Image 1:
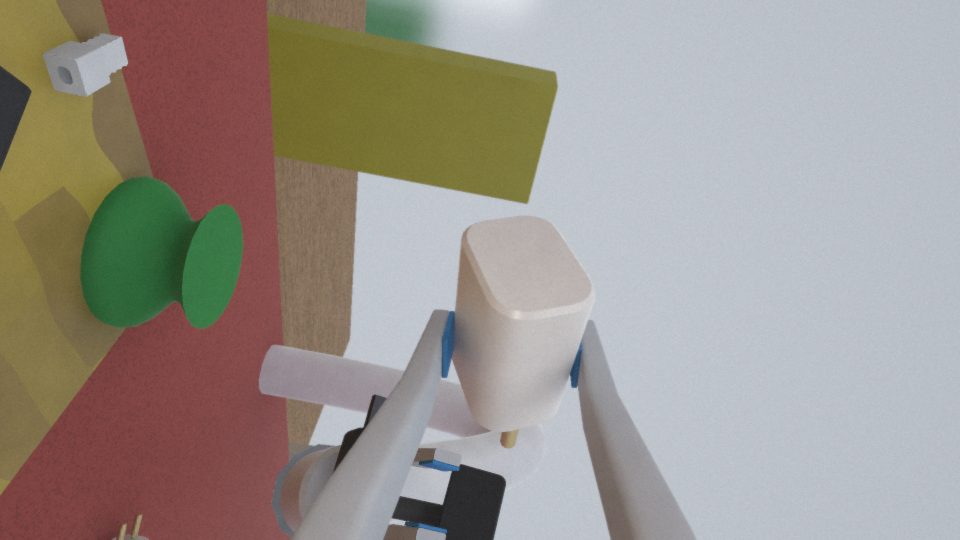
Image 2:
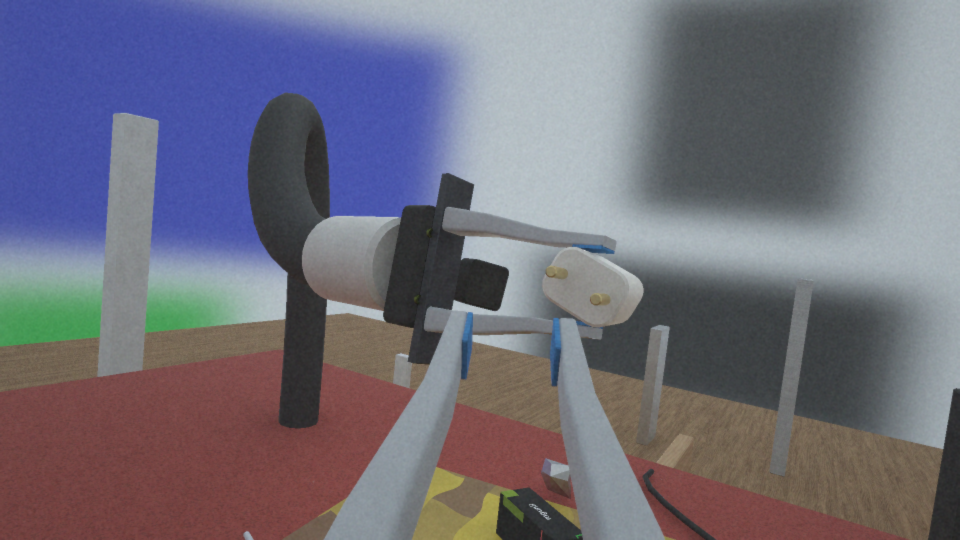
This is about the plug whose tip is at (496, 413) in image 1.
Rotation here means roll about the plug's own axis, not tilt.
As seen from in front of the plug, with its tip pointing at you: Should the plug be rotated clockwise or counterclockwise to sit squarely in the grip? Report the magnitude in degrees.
Counterclockwise, 23 degrees

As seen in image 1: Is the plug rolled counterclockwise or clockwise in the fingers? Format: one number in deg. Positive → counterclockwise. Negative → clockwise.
23

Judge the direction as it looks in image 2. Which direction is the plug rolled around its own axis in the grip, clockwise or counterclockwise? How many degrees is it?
Clockwise, 23 degrees
